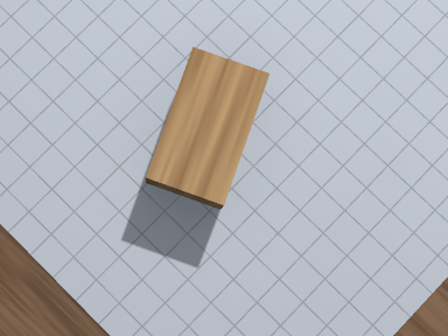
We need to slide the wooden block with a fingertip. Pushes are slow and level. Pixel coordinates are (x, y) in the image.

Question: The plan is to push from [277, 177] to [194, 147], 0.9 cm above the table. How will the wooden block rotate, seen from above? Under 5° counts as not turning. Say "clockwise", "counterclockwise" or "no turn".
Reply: clockwise

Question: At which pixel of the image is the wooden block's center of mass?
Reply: [206, 128]
